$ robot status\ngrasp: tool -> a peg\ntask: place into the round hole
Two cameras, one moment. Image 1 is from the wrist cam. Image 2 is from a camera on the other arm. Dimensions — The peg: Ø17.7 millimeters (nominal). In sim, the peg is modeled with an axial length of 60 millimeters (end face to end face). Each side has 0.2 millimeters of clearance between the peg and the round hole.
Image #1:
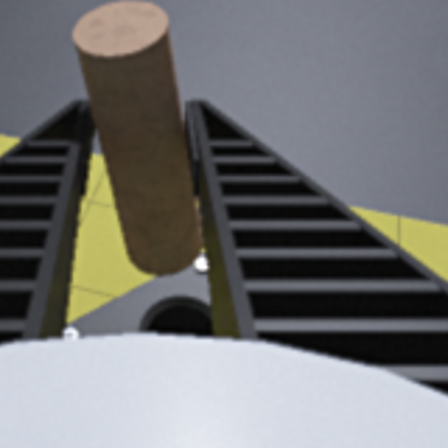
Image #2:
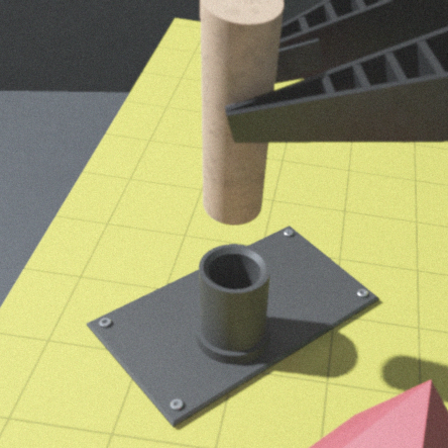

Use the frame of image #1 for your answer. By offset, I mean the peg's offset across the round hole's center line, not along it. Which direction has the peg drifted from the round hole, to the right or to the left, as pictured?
It has drifted to the left.

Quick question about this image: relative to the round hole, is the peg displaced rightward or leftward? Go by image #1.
It's displaced leftward.

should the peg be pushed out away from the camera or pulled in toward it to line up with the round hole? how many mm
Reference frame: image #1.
pulled in toward the camera, 1.3 mm

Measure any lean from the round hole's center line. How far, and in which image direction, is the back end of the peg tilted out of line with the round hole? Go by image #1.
9° to the left

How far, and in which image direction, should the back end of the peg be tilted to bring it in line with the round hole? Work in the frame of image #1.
9° to the right
